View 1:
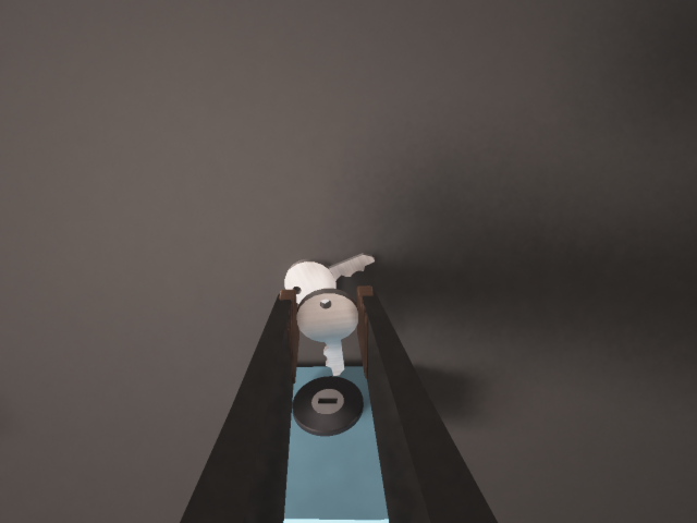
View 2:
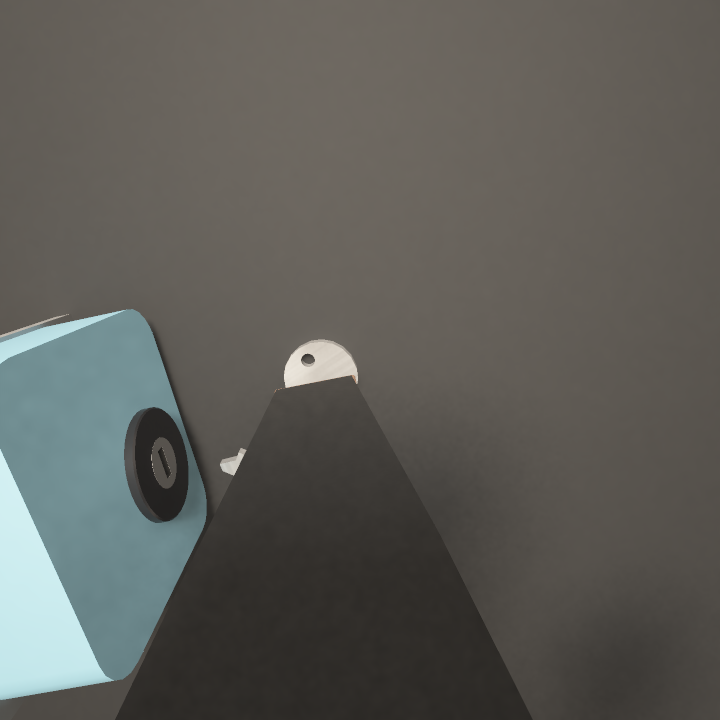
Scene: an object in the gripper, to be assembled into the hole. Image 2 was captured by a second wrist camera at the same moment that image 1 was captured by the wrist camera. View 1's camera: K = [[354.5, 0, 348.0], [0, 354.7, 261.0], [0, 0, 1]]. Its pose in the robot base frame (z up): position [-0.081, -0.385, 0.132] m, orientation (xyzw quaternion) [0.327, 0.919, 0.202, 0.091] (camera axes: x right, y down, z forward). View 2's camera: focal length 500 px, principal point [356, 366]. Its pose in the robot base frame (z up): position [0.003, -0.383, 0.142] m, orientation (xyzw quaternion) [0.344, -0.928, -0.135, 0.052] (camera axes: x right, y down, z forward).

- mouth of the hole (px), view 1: [327, 401]
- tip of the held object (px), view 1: [335, 373]
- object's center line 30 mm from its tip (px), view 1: [327, 313]
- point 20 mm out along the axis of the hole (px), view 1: [324, 362]
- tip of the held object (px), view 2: [222, 465]
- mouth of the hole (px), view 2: [164, 462]
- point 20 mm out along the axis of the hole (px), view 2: [240, 447]
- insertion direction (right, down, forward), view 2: [-0.98, 0.20, 0.06]
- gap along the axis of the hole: 14 mm
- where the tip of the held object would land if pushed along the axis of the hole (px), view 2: [170, 475]
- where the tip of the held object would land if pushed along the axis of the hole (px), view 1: [337, 400]
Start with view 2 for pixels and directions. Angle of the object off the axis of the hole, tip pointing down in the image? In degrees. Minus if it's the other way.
0
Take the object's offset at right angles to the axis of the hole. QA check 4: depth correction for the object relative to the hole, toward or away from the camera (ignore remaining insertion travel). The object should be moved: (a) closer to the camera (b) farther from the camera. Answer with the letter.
a
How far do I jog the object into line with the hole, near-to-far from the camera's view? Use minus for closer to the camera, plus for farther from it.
-2 mm
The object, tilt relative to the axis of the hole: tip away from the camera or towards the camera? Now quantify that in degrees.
away, 6°
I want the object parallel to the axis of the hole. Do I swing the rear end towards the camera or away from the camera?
away
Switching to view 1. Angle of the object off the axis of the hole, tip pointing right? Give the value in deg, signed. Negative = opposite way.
3
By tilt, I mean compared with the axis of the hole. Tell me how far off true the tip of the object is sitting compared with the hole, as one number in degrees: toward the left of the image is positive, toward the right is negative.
-3°
